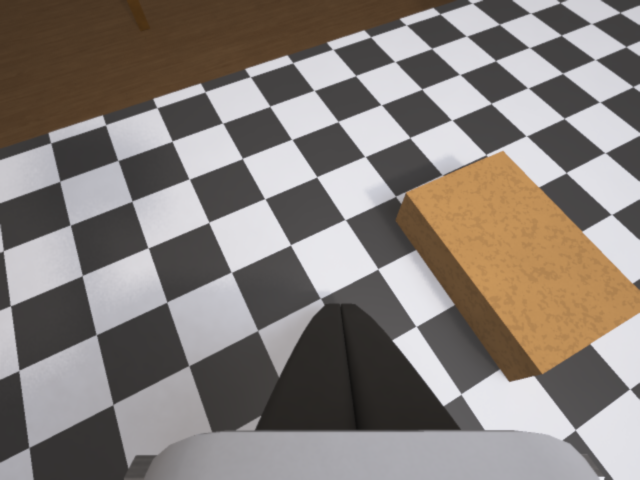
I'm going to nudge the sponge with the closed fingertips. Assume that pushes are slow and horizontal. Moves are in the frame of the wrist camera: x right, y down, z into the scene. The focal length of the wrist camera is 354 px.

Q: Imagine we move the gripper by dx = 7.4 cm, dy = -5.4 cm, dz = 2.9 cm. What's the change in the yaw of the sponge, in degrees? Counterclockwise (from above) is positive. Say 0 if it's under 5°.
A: -39

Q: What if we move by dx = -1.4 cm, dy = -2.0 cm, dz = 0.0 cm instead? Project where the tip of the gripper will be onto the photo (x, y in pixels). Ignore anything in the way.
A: (306, 261)

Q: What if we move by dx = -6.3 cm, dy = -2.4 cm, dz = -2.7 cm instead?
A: (164, 253)

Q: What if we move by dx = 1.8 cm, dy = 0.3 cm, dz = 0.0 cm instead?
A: (381, 313)

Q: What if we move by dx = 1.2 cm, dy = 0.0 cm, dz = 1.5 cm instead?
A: (363, 300)
